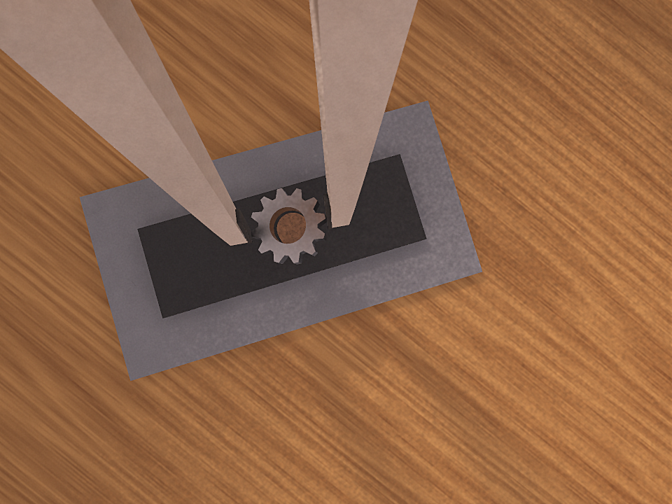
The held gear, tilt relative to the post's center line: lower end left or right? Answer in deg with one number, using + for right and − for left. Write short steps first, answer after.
Lower end at [291, 228]
10 mm back along its center line: [286, 224]
If it were straight, that would be at [290, 224]
The difference has a component of 4.1 px left
At about 2.75 px/mm, that's 4.1 / 2.75 = 1.5 mm
Its top leans asin(1.5 / 10) = 9° that way, so its lower end points right
So: 9
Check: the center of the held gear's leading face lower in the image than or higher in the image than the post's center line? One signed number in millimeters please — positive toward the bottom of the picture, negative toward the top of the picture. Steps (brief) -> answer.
Lower end at [291, 228], post at [293, 228]
Gap along the axis ≈ 14.2 mm
Pushed straight on, it lands at [292, 232]
Its miss has a component of 3.6 px toward the bottom of the picture
Scale that way ≈ 2.39 px/mm
Offset = 3.6 / 2.39 = 1.5 mm
So: 1.5
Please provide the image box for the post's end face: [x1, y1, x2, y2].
[276, 212, 309, 244]
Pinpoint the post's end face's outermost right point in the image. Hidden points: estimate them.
[309, 228]
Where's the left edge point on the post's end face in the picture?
[276, 228]
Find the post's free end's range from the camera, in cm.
20.2 cm
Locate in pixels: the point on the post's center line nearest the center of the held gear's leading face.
[292, 224]
